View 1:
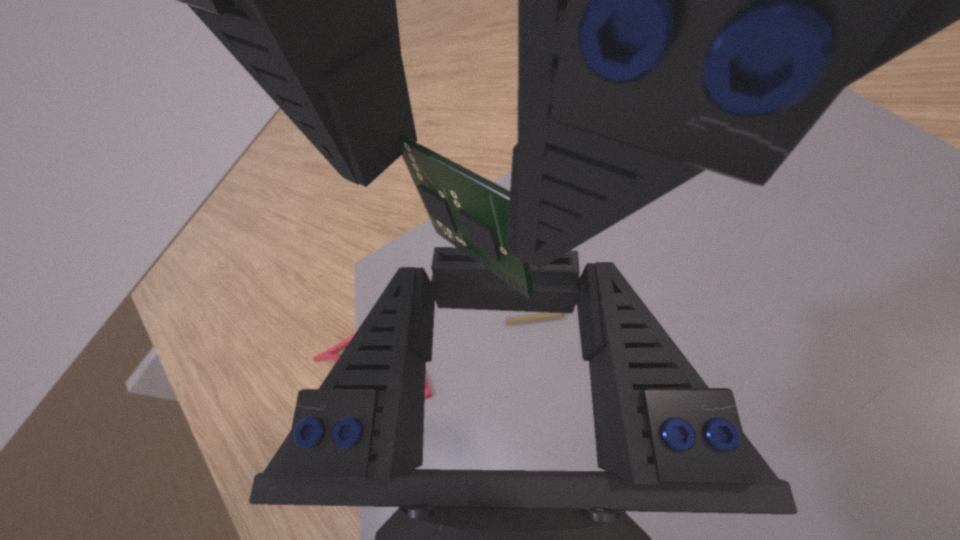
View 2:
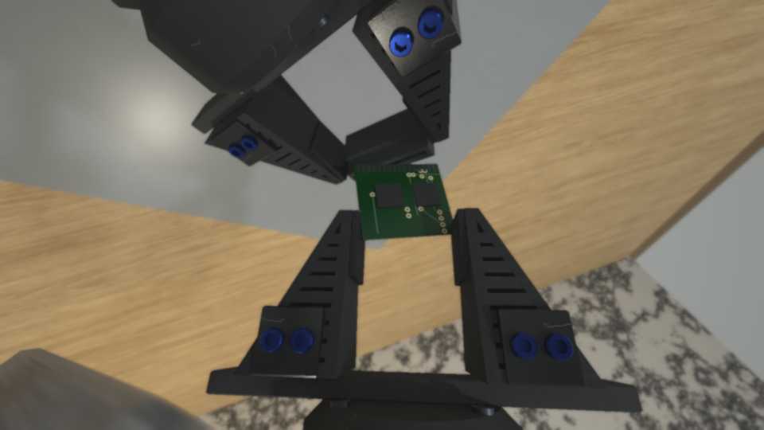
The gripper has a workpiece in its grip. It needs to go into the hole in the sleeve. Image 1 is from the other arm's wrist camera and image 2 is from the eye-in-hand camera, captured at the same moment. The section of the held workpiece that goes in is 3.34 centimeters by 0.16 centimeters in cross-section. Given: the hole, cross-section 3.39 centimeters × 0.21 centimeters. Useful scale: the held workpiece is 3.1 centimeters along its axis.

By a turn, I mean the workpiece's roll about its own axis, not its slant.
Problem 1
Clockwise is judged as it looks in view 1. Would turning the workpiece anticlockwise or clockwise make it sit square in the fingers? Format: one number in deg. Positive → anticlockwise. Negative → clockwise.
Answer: 14
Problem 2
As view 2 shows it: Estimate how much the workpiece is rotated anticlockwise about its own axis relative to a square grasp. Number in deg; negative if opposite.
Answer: -14
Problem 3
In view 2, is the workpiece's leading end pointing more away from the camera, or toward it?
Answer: away
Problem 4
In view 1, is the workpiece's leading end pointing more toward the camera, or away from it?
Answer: away
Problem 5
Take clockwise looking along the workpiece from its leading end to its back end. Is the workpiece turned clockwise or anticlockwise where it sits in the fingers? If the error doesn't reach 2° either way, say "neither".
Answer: anticlockwise
